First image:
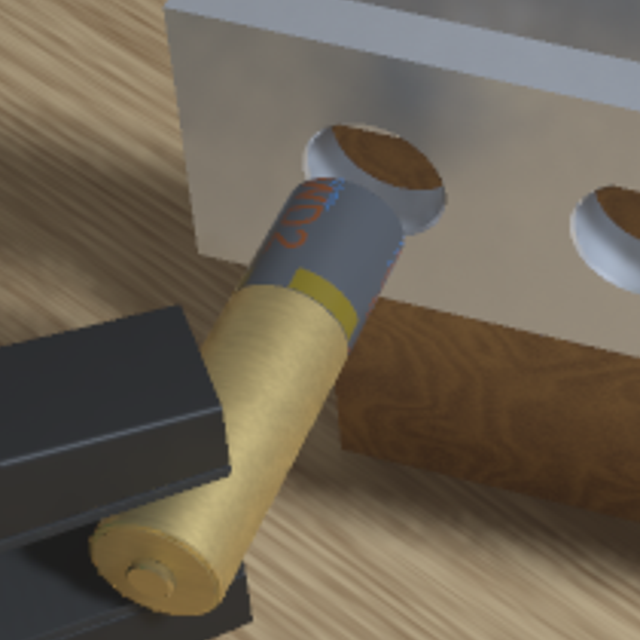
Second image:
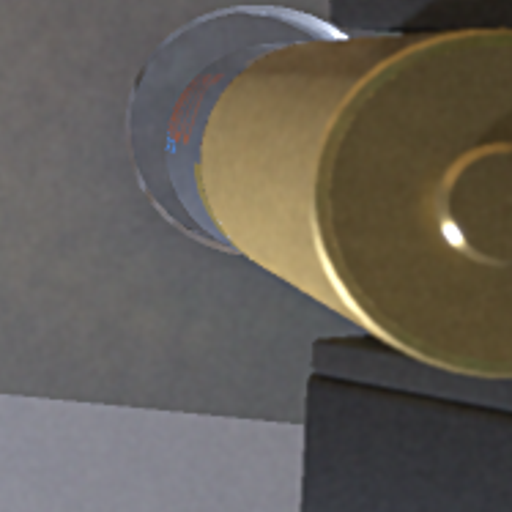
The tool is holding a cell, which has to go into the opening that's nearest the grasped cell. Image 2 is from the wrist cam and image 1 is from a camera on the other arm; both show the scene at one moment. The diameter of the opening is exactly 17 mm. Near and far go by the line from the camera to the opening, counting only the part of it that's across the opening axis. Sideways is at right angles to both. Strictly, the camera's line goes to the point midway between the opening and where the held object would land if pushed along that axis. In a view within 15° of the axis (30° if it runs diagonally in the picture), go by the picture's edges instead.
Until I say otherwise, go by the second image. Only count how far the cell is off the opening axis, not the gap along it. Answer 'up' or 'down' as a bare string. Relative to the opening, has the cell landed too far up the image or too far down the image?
down
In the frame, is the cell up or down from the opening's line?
It's down from the line in the frame.
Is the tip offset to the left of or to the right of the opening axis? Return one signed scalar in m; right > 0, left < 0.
0.0000
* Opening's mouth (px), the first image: (374, 180)
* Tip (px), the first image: (346, 221)
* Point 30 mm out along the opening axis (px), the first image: (270, 370)
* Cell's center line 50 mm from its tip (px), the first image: (154, 572)
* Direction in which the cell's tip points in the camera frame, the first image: [0.24, -0.61, 0.75]
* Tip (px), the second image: (278, 150)
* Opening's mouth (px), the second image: (257, 130)
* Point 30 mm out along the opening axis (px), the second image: (349, 149)
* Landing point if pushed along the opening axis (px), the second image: (258, 145)
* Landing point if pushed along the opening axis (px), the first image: (372, 174)
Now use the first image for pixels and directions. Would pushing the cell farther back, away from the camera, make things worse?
No
